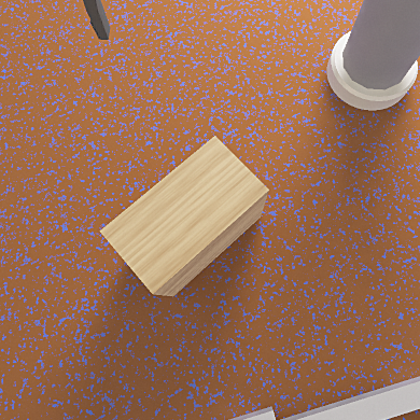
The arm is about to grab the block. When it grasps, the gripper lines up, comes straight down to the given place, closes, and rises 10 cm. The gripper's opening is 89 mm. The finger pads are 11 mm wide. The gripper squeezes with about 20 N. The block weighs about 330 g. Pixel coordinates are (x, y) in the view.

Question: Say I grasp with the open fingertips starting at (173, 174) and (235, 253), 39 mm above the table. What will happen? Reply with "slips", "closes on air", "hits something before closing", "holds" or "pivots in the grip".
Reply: holds
